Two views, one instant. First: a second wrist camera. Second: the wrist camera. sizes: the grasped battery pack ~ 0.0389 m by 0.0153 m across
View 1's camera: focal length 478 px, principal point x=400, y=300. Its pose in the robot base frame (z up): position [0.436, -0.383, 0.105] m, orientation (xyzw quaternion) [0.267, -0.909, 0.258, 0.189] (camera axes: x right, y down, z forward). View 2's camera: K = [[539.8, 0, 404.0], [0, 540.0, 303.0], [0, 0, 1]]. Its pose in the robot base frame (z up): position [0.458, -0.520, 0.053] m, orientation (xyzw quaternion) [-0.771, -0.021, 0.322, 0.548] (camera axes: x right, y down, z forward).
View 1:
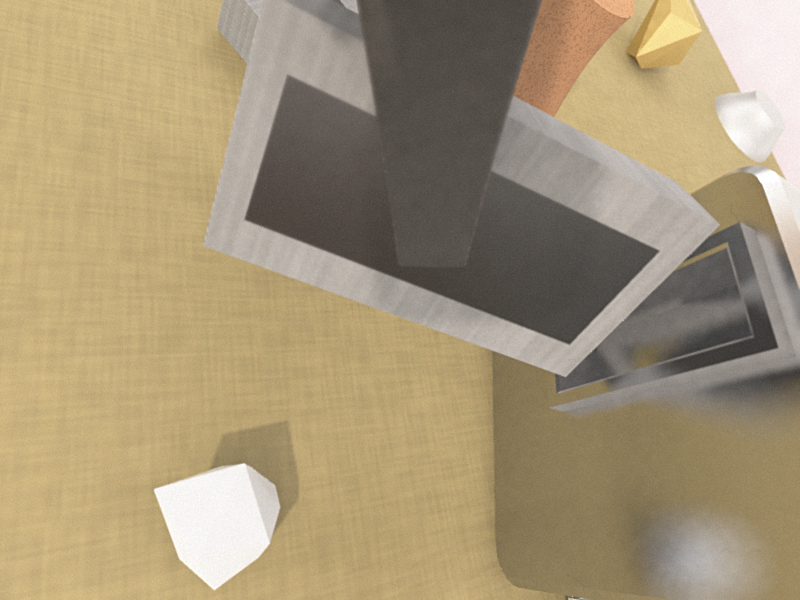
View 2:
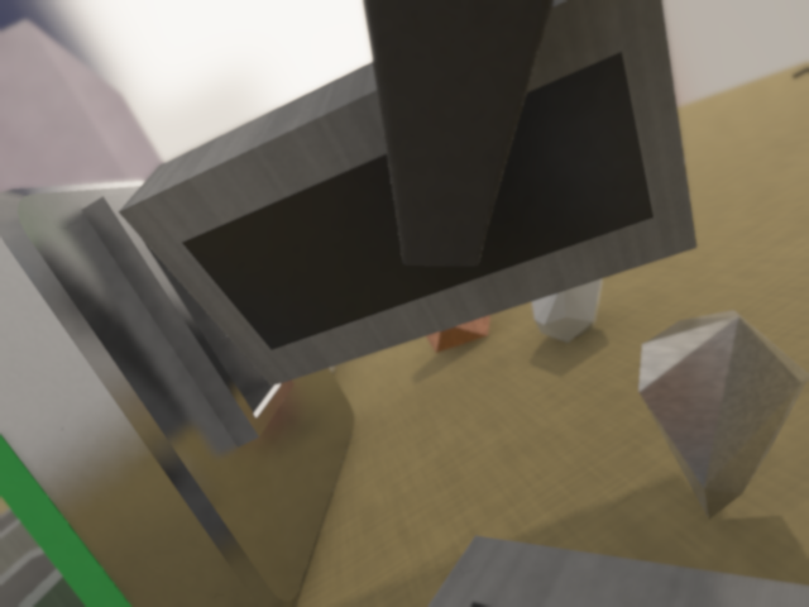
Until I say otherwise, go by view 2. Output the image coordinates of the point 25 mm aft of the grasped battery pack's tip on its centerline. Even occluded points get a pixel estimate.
x=346, y=230

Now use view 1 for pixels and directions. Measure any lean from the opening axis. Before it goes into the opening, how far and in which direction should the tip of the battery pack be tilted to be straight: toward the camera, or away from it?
9° away from the camera

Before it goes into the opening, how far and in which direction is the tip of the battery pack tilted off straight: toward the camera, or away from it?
9° toward the camera

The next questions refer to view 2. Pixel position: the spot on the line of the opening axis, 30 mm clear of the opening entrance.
x=353, y=228

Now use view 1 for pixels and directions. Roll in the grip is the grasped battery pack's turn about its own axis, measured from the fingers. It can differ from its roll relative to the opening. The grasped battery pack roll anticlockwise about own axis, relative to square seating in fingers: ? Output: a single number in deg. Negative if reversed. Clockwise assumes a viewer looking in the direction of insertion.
0

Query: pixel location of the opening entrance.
x=630, y=327

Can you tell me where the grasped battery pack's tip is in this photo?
x=618, y=285

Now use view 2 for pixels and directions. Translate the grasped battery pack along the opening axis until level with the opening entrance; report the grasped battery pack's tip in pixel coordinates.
x=189, y=297

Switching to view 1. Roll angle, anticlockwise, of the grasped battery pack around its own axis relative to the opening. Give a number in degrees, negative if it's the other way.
23

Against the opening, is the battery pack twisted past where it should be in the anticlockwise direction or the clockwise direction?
anticlockwise

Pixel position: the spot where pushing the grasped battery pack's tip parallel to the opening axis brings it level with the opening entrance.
x=640, y=294

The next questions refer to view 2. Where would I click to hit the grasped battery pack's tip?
x=217, y=282

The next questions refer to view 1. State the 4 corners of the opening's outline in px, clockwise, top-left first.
x=552, y=323, x=724, y=246, x=749, y=334, x=558, y=390

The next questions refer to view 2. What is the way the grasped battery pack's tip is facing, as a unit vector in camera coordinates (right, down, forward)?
[-0.91, 0.32, 0.27]

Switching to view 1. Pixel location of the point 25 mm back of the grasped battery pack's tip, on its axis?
x=508, y=237

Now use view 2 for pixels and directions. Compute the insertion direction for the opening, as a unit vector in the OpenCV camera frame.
[-0.88, 0.44, 0.18]

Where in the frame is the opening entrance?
x=213, y=304

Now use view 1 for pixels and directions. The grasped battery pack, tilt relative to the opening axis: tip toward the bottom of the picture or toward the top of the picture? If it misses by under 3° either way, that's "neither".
neither

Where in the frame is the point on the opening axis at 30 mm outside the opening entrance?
x=511, y=283
